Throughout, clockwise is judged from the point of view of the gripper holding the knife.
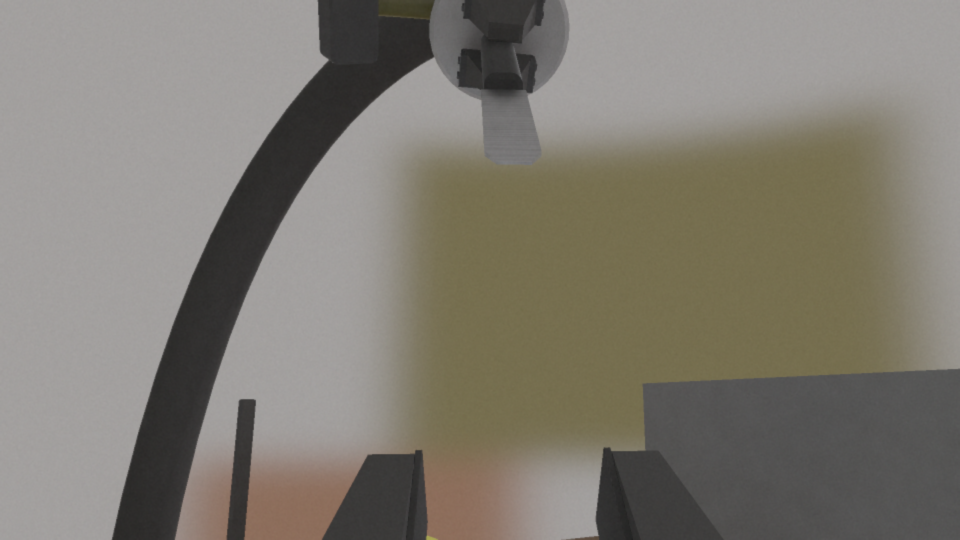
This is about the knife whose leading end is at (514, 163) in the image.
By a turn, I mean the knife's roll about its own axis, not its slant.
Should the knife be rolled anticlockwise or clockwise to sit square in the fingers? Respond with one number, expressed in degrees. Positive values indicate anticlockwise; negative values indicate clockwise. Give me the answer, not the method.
4
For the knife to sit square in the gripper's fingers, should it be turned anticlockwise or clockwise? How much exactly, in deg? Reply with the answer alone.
4° anticlockwise
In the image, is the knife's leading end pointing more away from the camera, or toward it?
toward
